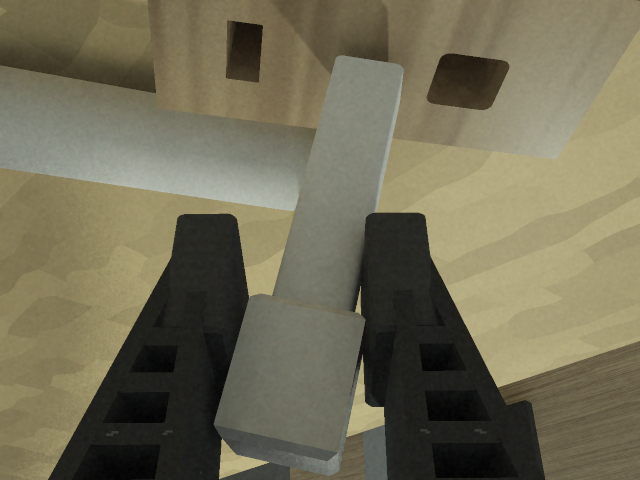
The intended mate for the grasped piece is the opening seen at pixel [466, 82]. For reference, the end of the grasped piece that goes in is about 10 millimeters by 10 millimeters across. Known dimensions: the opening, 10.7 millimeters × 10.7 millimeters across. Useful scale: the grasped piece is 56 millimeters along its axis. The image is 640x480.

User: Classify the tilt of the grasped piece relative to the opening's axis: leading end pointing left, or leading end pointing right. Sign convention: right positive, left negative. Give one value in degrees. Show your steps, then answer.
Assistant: Leading end at (368, 81)
50 mm back along its center line: (289, 409)
If it were straight, that would be at (359, 401)
The difference has a component of 76.6 px left
At about 8.54 px/mm, that's 76.6 / 8.54 = 9.0 mm
Its tail end leans asin(9.0 / 50) = 10° that way, so its leading end points right
=> 10
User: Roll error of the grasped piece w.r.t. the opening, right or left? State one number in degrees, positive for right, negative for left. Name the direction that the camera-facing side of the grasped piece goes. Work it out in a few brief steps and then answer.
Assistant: Across its leading end, its midline runs from (335, 76) to (401, 86)
Matched to the opening, that would run from (336, 73) to (401, 89)
So it's rolled about 8° left
=> -8
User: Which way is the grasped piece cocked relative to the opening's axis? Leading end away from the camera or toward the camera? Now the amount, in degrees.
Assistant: Toward, 7 deg
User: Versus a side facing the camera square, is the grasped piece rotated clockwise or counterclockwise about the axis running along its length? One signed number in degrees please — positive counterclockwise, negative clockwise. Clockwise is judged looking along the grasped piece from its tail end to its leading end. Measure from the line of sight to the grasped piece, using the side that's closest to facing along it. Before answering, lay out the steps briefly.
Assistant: Across its leading end, its midline runs from (335, 76) to (401, 86)
Square to the camera, that would run from (335, 73) to (401, 89)
So it's rolled about 7° counterclockwise
=> 7
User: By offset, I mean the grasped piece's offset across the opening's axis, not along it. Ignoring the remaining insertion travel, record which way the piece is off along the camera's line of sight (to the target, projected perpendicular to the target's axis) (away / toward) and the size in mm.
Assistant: Toward, 4.4 mm
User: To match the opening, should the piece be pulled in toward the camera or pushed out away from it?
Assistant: Pushed out
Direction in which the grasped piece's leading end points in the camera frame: [0.22, -0.88, 0.41]
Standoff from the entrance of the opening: 3.0 mm
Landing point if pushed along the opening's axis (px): (368, 67)
